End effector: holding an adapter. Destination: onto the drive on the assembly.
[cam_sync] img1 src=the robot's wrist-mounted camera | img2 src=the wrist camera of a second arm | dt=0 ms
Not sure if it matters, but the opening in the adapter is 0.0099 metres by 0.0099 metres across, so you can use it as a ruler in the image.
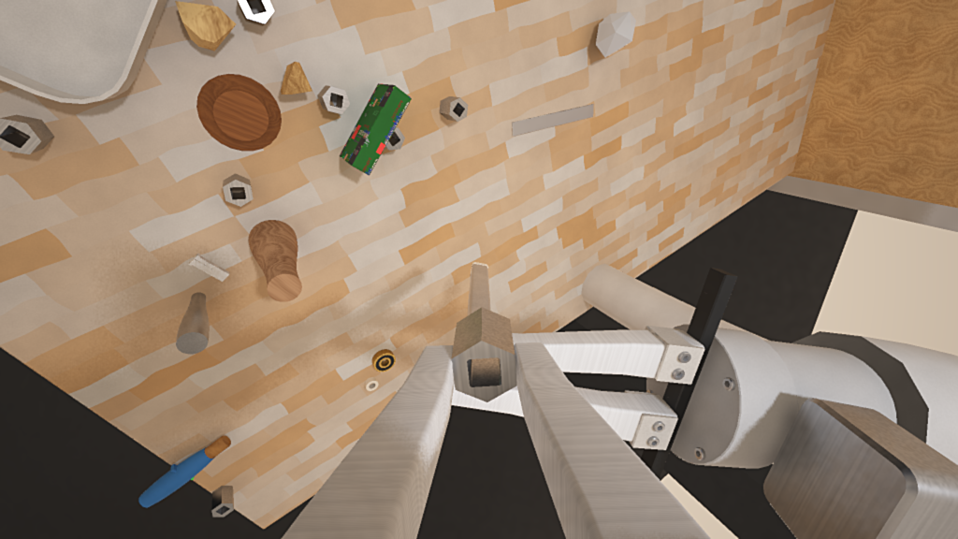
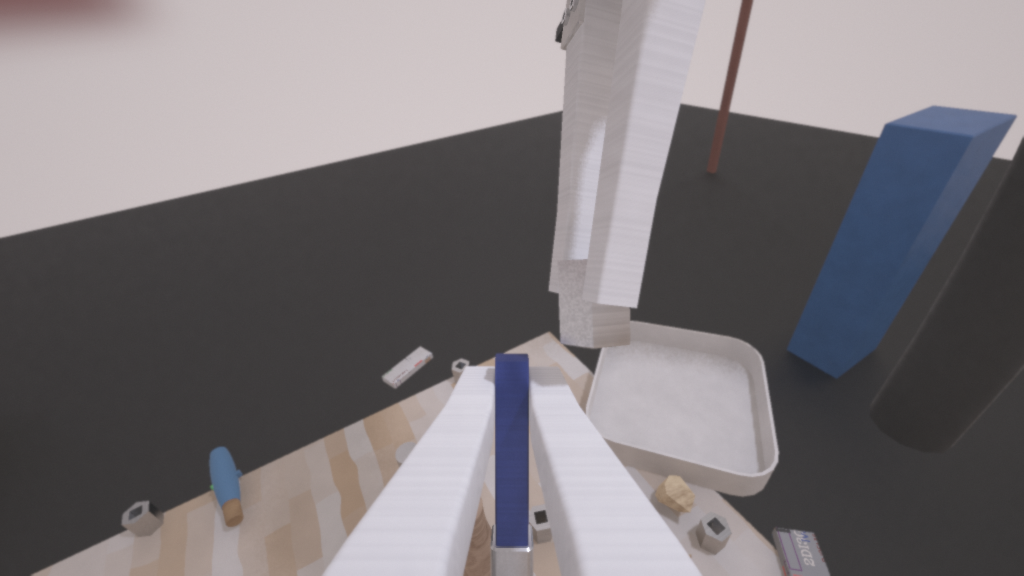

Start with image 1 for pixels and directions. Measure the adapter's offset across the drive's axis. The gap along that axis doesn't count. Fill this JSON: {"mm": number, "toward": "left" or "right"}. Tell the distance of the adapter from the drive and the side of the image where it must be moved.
{"mm": 2.5, "toward": "left"}

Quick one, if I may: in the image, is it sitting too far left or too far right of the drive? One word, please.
right

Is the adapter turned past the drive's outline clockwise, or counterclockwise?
counterclockwise

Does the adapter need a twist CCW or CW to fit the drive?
It needs a 15° twist CW.

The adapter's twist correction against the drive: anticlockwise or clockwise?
The twist correction is clockwise.

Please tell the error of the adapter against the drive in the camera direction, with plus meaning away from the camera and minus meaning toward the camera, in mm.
-24.3 mm

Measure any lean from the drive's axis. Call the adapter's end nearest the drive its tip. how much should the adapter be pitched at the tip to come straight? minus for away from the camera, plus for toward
-3°
